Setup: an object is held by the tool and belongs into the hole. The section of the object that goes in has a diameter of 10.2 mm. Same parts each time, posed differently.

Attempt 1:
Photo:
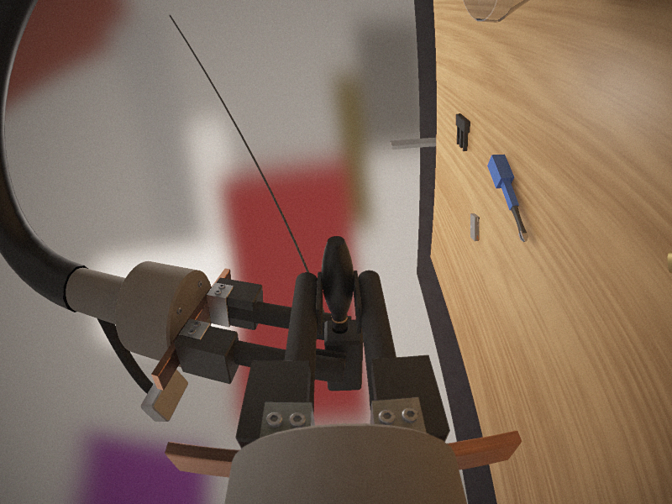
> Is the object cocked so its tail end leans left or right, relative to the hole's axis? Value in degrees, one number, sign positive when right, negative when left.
-1
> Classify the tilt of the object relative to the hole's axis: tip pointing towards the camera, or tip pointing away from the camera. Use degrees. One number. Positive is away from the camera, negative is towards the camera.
+8
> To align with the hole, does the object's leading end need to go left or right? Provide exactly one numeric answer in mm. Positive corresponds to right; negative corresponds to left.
-0.1
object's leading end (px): (339, 325)
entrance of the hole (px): (339, 328)

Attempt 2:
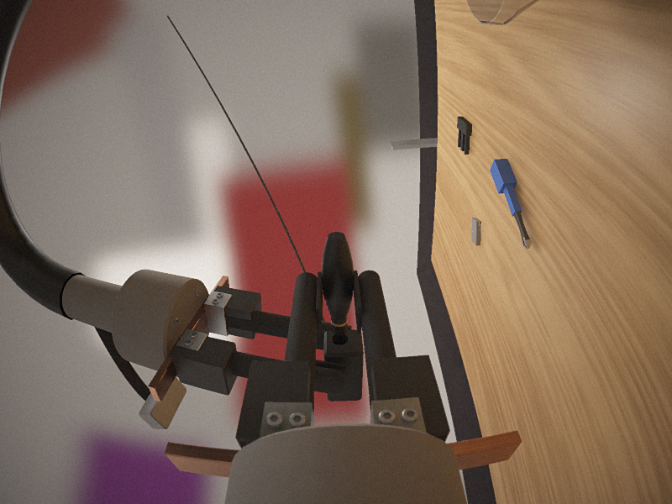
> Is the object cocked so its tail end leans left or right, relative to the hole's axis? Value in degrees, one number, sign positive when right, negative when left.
0
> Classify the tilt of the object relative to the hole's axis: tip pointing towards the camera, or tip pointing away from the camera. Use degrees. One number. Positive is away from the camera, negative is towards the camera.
0
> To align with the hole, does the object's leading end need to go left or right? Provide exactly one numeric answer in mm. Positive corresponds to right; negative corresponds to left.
0.0
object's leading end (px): (339, 330)
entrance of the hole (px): (339, 339)

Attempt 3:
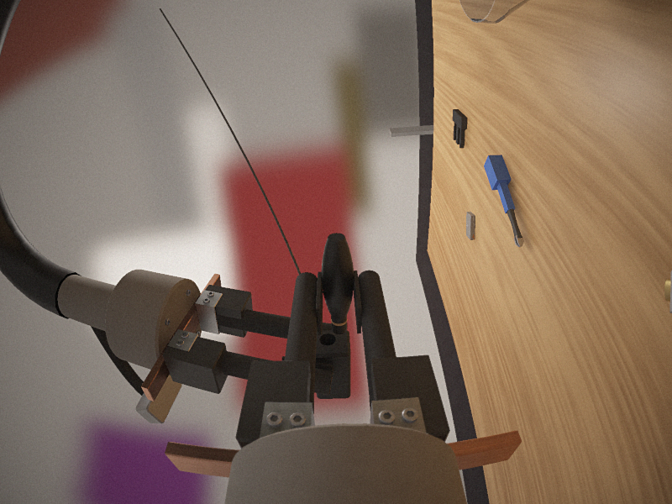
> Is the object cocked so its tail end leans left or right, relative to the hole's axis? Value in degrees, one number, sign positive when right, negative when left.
0
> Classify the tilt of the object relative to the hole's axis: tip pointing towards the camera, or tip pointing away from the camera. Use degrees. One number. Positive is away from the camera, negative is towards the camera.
0
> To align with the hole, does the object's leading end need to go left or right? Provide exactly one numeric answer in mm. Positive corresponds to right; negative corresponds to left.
-8.2
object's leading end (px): (339, 329)
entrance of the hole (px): (327, 339)

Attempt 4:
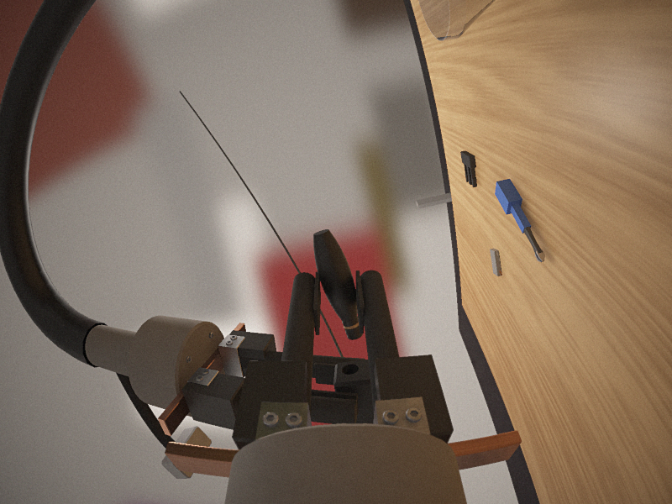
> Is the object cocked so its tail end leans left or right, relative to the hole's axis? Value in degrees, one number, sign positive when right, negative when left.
-8
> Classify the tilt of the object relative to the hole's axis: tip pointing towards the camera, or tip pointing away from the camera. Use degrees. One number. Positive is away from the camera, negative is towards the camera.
-2
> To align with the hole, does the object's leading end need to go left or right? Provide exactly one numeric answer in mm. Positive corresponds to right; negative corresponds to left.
-7.0
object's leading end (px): (355, 335)
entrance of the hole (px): (350, 369)

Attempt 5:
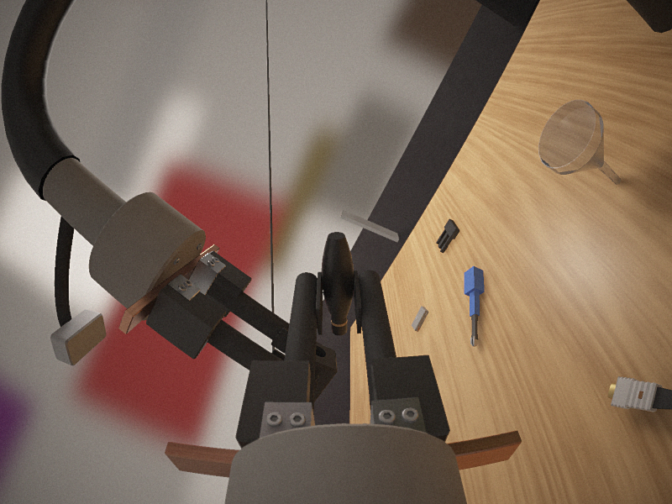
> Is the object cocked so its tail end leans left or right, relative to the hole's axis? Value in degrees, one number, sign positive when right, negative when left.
-26
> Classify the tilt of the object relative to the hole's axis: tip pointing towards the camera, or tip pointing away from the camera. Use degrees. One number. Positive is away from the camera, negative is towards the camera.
+21
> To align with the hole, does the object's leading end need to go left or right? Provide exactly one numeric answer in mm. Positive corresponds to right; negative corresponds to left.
-3.8
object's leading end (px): (339, 330)
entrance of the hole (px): (318, 351)

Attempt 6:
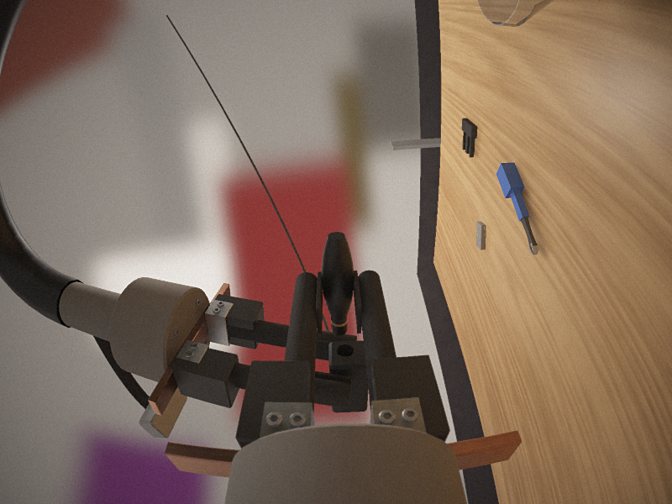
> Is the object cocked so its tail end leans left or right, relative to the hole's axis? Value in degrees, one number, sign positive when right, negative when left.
0
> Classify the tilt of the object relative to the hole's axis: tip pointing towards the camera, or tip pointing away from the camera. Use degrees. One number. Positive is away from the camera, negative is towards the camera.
0
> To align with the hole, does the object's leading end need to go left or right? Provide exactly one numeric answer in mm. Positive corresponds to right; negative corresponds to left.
+3.4
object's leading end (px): (339, 330)
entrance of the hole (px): (345, 350)

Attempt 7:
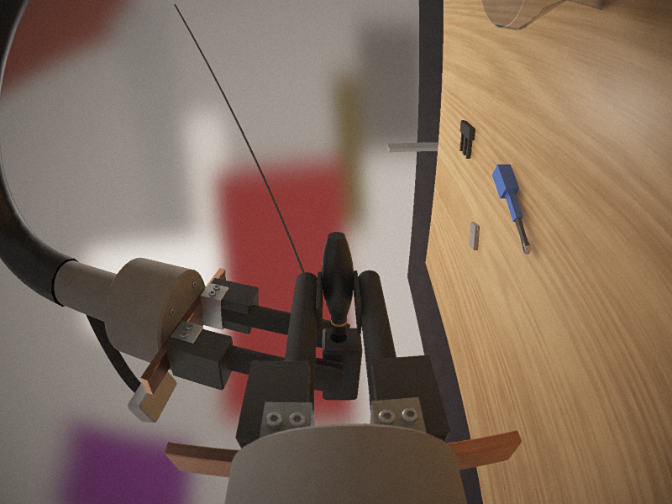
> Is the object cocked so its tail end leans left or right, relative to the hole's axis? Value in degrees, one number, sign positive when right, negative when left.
-3
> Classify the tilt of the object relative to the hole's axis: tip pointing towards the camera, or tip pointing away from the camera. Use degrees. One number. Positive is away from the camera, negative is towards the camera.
0
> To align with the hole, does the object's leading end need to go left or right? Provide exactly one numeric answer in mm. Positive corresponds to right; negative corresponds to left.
-0.5
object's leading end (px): (339, 330)
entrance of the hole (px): (338, 336)

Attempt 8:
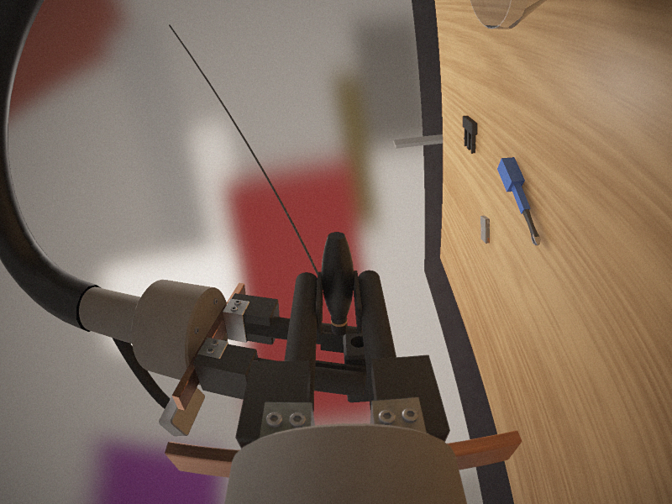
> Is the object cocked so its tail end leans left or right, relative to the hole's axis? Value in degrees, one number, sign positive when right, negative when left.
+2
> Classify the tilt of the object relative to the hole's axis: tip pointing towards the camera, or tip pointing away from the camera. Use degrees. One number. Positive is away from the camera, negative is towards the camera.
0
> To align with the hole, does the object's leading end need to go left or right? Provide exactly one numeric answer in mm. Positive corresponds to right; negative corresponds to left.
+12.4
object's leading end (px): (339, 330)
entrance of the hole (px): (358, 341)
